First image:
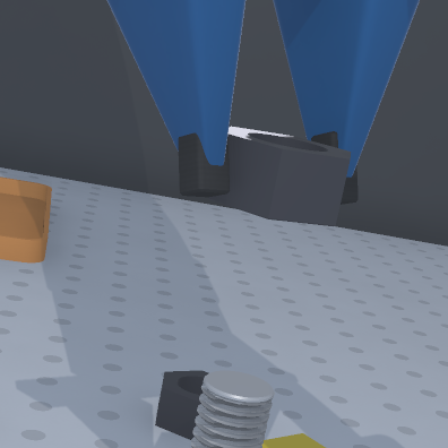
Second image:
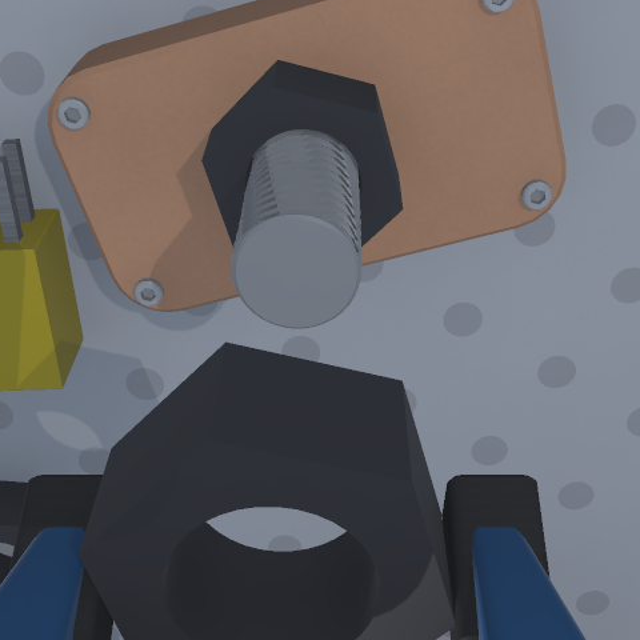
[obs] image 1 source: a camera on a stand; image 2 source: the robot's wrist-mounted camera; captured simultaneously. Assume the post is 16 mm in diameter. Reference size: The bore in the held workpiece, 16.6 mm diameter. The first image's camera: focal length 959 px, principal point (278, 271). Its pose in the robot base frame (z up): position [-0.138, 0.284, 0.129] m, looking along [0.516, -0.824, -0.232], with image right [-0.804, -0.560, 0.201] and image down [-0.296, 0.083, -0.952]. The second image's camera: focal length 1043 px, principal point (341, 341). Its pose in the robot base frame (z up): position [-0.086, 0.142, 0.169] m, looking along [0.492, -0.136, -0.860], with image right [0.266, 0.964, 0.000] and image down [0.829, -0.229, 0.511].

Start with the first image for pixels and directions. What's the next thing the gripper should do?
It's lined up and straight, so guide it straight on.
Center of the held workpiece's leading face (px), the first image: (274, 207)
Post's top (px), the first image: (239, 383)
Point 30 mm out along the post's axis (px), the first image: (267, 249)
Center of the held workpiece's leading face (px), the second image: (280, 479)
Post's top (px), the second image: (296, 274)
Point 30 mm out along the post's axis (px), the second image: (284, 419)
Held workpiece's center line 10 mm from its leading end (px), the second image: (274, 558)
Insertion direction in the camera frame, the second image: [0.00, -0.51, 0.86]
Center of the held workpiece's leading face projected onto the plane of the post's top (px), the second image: (296, 277)
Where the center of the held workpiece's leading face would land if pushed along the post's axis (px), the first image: (238, 383)
